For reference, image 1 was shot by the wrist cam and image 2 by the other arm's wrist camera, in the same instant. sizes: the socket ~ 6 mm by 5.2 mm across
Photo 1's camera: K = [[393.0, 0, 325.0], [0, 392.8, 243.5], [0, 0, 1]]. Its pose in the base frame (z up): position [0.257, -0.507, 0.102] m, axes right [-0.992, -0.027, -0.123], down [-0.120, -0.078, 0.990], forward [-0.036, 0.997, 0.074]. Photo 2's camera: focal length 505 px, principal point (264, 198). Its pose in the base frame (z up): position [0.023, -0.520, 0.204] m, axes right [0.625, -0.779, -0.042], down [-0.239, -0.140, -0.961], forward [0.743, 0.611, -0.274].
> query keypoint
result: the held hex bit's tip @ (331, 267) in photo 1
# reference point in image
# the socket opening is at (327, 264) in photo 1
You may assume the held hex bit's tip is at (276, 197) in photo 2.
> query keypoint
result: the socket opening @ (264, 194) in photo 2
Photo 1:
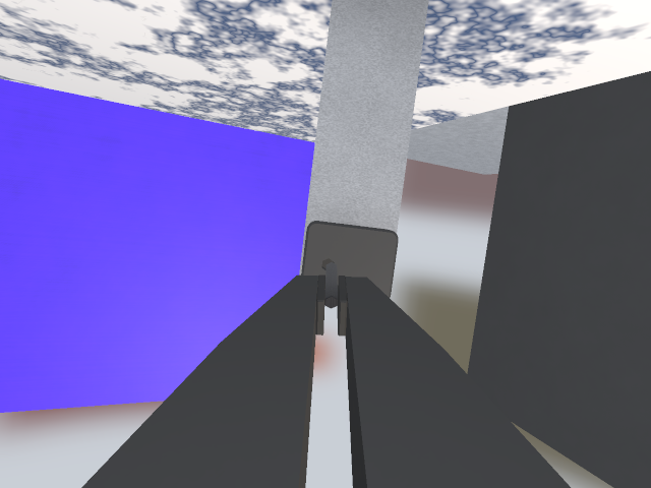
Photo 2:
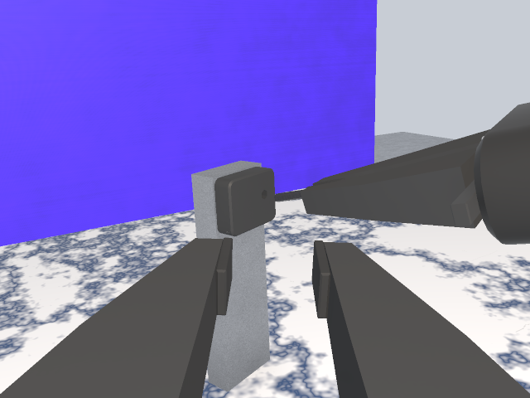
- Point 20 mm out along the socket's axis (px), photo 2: (291, 199)
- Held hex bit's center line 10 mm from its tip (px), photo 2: (289, 196)
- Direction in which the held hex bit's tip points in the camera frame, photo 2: [-0.75, 0.11, 0.65]
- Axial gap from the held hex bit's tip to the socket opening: 10 mm
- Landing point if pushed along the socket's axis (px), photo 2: (263, 195)
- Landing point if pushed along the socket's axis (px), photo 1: (330, 264)
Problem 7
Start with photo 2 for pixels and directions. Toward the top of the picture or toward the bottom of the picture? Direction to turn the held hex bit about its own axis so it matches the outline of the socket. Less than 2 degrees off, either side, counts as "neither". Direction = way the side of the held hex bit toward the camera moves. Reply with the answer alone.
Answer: Up
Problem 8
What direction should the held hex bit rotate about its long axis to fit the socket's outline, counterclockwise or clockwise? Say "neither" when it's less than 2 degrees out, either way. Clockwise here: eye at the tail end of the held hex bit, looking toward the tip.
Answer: Clockwise
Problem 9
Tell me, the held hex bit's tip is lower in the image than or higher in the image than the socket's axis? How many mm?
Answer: 1 mm lower
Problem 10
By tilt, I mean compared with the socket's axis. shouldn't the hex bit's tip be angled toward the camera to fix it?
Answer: yes
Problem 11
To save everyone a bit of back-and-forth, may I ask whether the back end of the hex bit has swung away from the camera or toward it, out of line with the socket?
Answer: Toward
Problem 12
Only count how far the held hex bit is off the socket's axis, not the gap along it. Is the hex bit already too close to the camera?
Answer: Yes
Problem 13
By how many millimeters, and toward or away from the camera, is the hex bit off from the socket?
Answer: 1 mm toward the camera.
